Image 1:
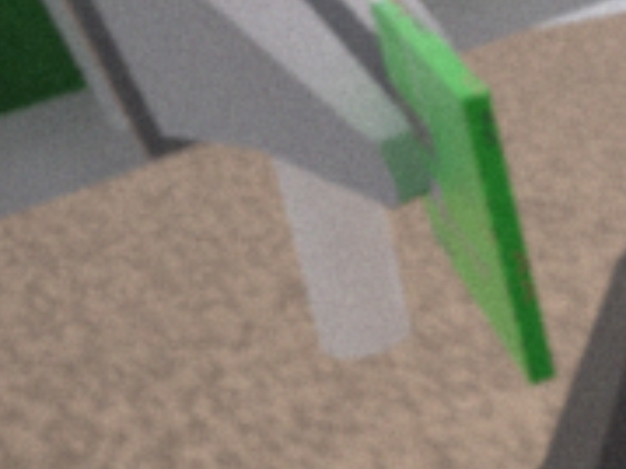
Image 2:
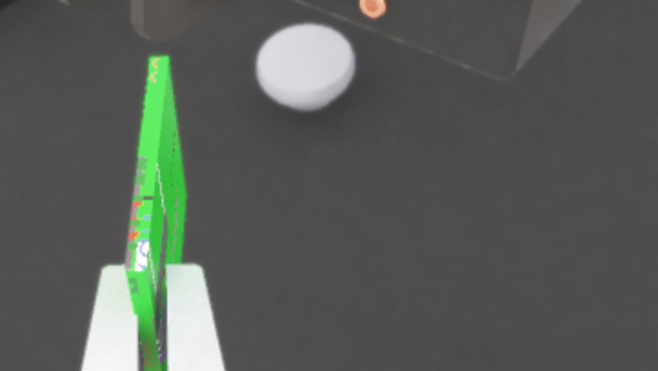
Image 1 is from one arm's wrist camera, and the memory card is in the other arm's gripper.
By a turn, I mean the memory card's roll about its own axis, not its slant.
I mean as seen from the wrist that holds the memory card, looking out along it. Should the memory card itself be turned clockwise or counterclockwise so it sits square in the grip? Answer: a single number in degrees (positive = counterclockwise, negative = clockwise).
-5.8
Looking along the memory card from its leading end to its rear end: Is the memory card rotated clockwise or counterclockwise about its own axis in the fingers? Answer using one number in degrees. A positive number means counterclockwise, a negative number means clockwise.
-5.8
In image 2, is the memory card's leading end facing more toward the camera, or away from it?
Away
